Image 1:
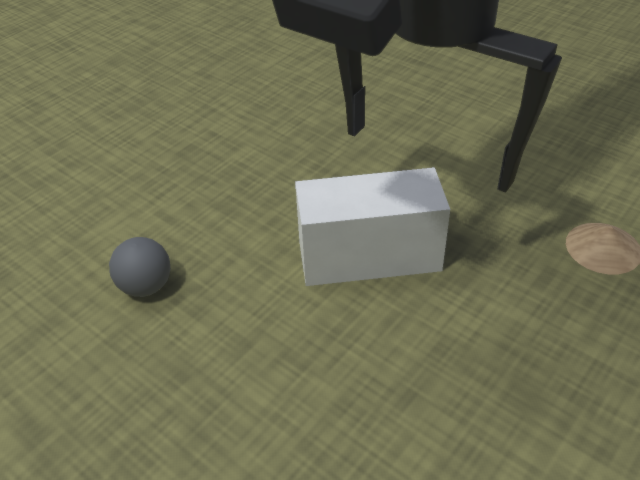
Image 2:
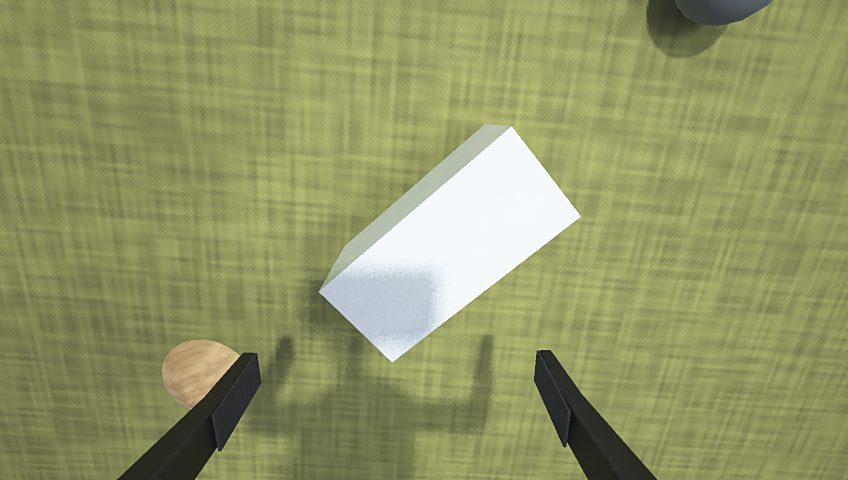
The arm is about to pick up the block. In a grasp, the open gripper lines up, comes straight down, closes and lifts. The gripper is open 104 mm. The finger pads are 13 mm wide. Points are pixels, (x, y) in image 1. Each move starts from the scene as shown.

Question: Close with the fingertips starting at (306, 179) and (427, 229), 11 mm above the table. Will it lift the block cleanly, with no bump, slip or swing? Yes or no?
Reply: No

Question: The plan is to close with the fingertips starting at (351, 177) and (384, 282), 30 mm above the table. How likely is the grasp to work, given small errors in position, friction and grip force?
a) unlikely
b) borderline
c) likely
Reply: c

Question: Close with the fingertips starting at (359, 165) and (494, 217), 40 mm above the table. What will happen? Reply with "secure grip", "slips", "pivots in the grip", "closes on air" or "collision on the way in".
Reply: slips
